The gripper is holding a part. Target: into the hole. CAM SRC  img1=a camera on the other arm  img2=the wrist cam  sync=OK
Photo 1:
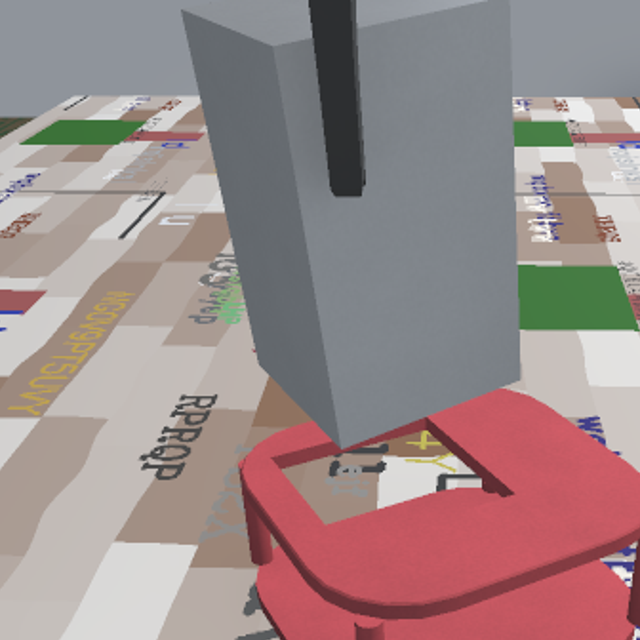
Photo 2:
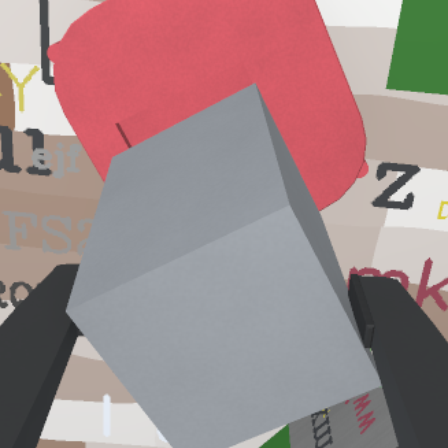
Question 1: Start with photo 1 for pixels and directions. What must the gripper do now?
Swing the part's back end 4.6° right and 4.0° to the far side, pivoting on its leading end. Shift the part 4 mm to the far side. Then slide it straight in.

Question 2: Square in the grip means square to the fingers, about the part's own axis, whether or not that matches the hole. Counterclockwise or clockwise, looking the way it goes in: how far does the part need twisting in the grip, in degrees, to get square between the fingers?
clockwise, 29.3 degrees

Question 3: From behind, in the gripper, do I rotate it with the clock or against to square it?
with
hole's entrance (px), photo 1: [389, 475]
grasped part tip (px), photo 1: [385, 372]
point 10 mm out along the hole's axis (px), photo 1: [387, 432]
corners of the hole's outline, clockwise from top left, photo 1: [270, 457], [425, 416], [515, 494], [344, 548]
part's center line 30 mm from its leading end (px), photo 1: [365, 214]
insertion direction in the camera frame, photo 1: [0.01, 0.83, 0.56]
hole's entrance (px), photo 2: [209, 156]
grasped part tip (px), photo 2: [219, 187]
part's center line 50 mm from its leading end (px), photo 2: [228, 307]
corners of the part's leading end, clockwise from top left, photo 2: [112, 157], [255, 82], [321, 215], [189, 277]
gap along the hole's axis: 25 mm
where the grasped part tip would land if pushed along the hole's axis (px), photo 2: [223, 156]
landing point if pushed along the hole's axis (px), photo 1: [389, 485]
